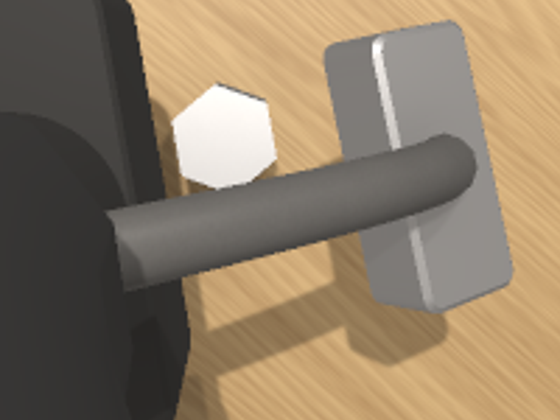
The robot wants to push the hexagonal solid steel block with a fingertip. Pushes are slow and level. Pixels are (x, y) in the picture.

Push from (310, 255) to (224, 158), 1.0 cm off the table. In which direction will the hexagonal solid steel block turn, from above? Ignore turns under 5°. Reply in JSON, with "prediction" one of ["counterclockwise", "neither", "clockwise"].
{"prediction": "clockwise"}
